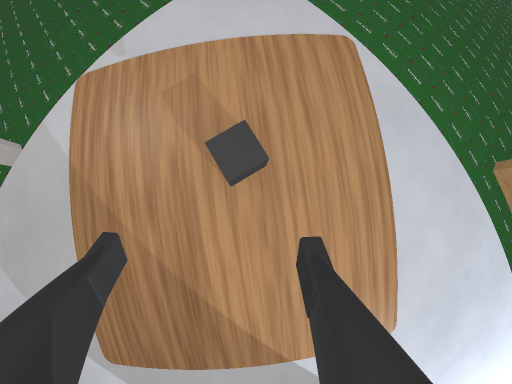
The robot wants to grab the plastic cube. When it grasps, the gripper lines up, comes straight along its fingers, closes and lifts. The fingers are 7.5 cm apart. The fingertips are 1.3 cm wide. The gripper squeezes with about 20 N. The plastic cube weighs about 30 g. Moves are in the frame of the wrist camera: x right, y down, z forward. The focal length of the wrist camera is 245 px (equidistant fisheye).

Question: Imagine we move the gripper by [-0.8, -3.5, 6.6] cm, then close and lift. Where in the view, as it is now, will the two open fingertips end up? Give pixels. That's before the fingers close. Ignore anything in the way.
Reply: [160, 176] and [269, 176]

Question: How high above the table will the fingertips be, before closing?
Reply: 3.2 cm

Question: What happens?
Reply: It slips out of the fingers as they lift.
